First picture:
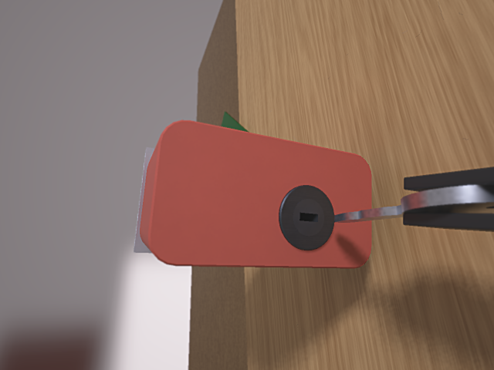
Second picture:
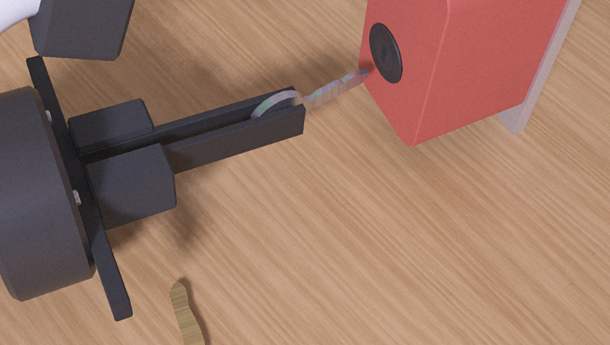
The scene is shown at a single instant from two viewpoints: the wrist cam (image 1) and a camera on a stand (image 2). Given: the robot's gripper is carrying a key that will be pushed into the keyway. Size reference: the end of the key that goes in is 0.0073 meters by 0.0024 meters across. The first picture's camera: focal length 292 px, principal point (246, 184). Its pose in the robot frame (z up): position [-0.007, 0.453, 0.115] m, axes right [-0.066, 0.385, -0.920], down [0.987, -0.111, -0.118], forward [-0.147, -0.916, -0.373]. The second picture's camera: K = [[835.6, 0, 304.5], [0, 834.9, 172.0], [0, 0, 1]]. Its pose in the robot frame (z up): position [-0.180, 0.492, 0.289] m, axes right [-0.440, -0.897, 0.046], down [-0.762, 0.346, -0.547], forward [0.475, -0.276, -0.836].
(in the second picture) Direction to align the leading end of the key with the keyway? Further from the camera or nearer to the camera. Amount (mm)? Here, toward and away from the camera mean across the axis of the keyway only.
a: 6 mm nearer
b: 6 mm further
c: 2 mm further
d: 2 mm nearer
a

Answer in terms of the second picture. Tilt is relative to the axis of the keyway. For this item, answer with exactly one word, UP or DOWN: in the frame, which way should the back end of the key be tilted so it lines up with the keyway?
UP

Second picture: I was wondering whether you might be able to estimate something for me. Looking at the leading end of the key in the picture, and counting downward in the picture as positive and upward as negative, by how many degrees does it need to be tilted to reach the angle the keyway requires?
+7°

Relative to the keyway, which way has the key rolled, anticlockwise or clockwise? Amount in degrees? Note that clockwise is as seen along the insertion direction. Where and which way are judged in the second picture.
0°

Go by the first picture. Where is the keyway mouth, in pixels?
(308, 217)

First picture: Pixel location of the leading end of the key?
(336, 218)

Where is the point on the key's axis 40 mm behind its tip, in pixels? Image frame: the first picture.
(463, 203)

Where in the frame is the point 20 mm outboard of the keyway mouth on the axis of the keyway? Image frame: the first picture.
(348, 216)

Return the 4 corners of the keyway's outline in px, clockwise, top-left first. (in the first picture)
(299, 212), (318, 214), (317, 222), (299, 220)

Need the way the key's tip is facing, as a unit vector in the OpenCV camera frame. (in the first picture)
[-0.46, 0.19, 0.86]

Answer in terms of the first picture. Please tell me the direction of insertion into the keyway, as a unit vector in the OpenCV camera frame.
[-0.39, 0.11, 0.92]

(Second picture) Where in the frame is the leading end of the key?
(367, 71)

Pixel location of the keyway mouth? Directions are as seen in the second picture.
(383, 54)

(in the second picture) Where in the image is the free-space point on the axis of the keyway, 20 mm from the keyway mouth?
(336, 70)

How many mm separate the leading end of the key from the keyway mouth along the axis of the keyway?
6 mm

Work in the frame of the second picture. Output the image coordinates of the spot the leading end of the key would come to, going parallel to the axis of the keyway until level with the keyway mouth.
(381, 66)

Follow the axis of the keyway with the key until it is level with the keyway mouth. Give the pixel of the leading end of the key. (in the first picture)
(325, 219)
